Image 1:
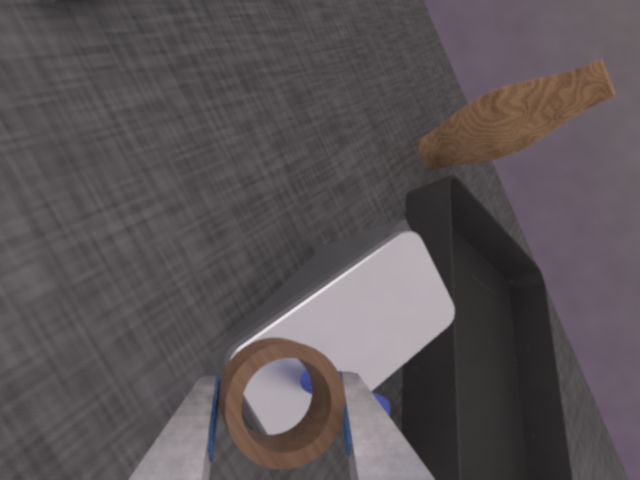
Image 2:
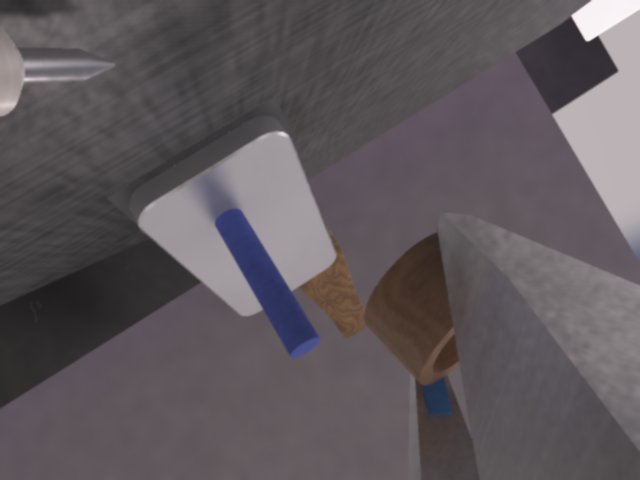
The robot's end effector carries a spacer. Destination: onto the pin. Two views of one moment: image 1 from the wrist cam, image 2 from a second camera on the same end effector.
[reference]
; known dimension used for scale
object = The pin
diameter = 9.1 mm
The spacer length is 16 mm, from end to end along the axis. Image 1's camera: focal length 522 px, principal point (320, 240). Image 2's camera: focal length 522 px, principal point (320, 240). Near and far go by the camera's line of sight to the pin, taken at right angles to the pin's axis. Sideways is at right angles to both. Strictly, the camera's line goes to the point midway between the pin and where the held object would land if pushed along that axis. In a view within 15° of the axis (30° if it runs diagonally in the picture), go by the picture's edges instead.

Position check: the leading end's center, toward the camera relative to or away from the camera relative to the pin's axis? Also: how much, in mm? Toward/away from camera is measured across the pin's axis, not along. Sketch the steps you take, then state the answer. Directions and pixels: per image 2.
Image 2: leading end at (413, 280), pin at (305, 348)
Image 1: leading end at (272, 392), pin at (377, 411)
Let g be the gap along the axis, d the offset away from image 2's camera, and s the offset to the right in image 2
s ≈ 29.5 mm
In image 2 it looks -0.1 mm out along the axis: 0.96 g + 0.29 d - 0.03 s = -0.1
In image 1 it looks 6.6 mm across the axis (down is positive): -0.88 d - 0.48 s = 6.6
Solving: g = 7.9 mm, d = -23.6 mm
Answer: toward, 23.6 mm
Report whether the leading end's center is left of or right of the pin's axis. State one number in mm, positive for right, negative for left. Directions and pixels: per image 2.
29.5
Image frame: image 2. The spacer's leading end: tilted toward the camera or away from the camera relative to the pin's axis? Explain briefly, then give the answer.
If it were straight, the spacer would be seen about 74° from end-on
It's seen about 69° from end-on
Its back end leans 74 - 69 = 5° toward the camera, so its leading end points away from the camera
Answer: away
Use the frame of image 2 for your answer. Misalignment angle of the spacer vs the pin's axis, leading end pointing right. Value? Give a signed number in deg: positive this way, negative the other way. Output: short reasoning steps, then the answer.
Leading end at (413, 280)
10 mm back along its center line: (447, 312)
If it were straight, that would be at (441, 318)
The difference has a component of 7.3 px right
At about 4.92 px/mm, that's 7.3 / 4.92 = 1.5 mm
Its back end leans asin(1.5 / 10) = 9° that way, so its leading end points left
Answer: -9
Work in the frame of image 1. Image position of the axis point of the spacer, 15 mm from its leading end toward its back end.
(286, 403)
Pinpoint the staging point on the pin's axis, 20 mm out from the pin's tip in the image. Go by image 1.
(418, 430)
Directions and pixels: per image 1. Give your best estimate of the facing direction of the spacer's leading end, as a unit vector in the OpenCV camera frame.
[-0.28, 0.11, 0.95]
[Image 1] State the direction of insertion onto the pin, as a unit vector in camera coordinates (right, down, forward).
[-0.45, 0.04, 0.89]
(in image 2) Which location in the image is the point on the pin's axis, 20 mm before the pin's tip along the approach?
(346, 417)
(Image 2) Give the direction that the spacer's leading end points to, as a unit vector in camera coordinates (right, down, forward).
[-0.60, -0.61, 0.52]
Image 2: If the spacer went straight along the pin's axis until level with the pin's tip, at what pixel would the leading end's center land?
(391, 252)
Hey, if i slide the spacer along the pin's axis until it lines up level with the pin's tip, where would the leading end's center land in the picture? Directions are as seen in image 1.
(262, 385)
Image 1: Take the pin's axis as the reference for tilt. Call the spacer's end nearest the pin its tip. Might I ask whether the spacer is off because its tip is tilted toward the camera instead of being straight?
No
